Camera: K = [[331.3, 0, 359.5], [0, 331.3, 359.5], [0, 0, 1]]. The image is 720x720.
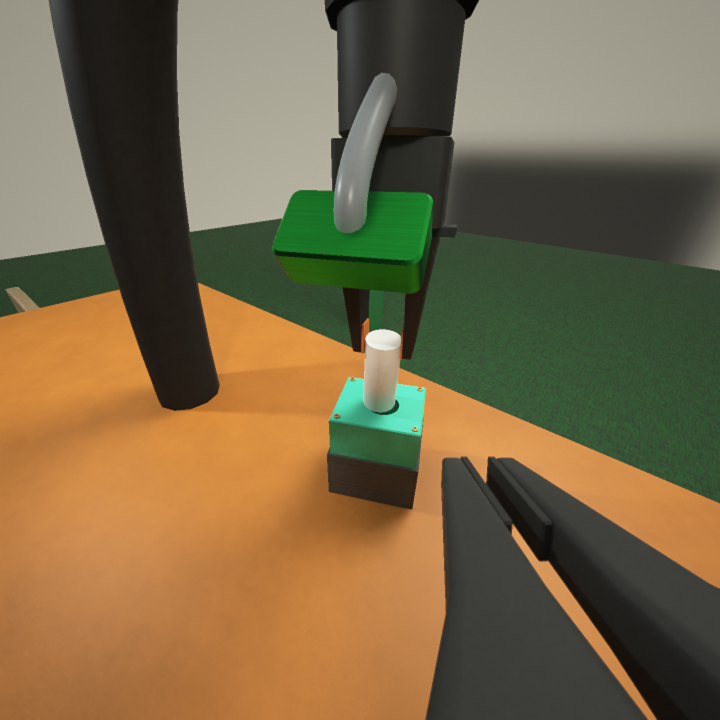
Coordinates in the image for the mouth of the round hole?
[383, 404]
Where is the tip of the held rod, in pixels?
[379, 400]
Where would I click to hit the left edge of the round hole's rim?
[367, 403]
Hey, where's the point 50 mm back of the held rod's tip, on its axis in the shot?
[382, 356]
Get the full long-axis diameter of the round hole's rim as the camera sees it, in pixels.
32 px
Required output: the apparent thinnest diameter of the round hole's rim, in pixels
20 px
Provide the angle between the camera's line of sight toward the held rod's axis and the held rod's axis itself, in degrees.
46 degrees
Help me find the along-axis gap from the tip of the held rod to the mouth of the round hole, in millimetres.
3.2 mm
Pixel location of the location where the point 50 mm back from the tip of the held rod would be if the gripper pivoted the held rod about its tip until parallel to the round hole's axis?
[381, 352]
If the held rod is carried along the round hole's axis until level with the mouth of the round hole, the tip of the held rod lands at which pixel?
[378, 403]
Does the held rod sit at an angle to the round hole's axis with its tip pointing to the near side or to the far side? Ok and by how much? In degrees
Far side, 6 degrees
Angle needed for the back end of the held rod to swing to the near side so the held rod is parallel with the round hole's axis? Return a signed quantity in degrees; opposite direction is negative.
-6
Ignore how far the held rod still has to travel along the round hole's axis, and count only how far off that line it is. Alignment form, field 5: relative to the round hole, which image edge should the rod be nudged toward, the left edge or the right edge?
Right edge
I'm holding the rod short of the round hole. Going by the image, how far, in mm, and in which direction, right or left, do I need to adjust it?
3.9 mm, right
